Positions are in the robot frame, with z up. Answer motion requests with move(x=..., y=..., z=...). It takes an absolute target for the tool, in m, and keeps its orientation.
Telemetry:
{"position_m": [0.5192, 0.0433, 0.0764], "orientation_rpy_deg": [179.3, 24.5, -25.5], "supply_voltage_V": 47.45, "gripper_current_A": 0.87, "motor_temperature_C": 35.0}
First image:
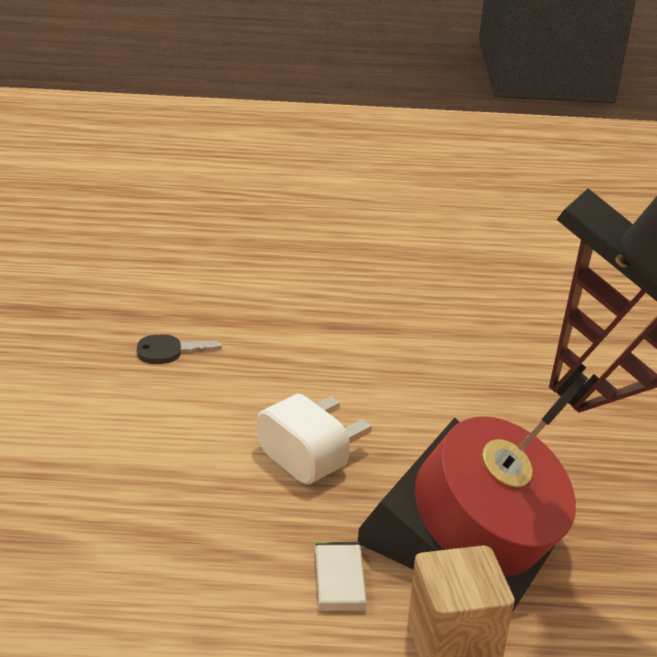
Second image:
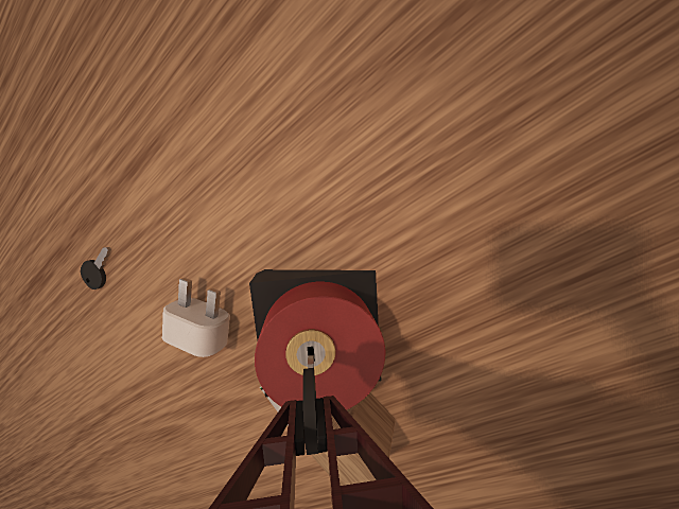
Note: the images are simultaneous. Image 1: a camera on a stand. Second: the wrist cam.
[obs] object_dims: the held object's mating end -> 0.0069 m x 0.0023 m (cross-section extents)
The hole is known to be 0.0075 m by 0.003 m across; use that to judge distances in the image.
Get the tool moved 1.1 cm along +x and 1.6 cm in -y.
move(x=0.5302, y=0.0273, z=0.0764)
